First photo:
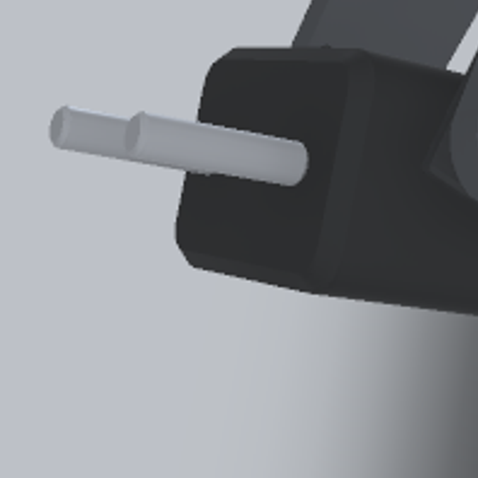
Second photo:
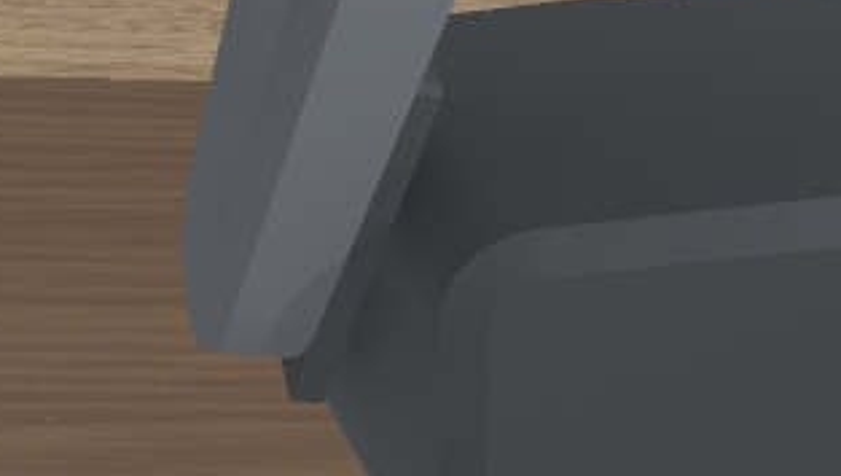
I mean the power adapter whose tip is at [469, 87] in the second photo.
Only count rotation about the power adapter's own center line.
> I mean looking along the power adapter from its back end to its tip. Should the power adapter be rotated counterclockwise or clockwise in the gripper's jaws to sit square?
Clockwise
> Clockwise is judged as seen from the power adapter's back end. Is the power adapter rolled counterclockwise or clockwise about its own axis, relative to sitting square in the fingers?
Counterclockwise
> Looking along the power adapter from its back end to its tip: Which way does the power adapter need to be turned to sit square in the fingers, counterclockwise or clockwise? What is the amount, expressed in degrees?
10.9° clockwise
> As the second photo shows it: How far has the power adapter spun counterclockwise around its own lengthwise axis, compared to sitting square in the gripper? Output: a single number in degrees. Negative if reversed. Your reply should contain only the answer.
10.9
